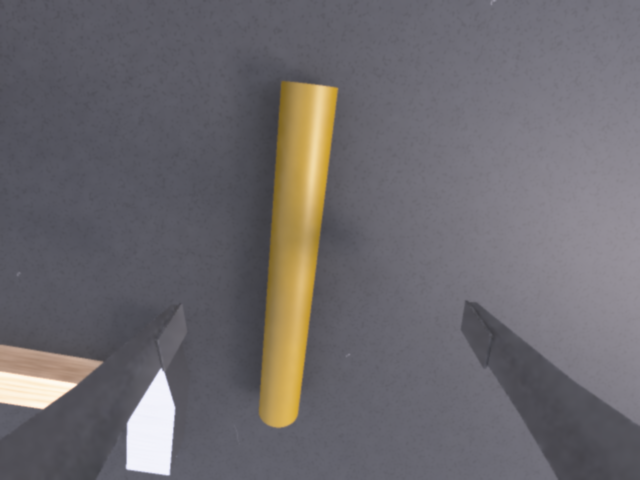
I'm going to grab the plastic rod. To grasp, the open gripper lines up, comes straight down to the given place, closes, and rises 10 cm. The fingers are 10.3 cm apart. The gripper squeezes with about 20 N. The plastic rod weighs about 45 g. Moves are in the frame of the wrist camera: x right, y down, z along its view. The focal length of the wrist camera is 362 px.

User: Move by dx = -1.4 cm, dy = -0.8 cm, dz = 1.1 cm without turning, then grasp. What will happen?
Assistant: The fingers miss it, and close on air.

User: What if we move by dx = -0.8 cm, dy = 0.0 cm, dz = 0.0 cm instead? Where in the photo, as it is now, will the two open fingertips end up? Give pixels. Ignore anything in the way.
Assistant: [164, 317] and [441, 315]

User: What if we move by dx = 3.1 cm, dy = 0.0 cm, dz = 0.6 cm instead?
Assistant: [270, 314] and [535, 311]

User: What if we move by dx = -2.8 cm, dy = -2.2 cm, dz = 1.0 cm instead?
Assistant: [123, 257] and [382, 255]

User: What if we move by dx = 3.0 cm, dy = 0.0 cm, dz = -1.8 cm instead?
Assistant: [257, 329] and [578, 326]
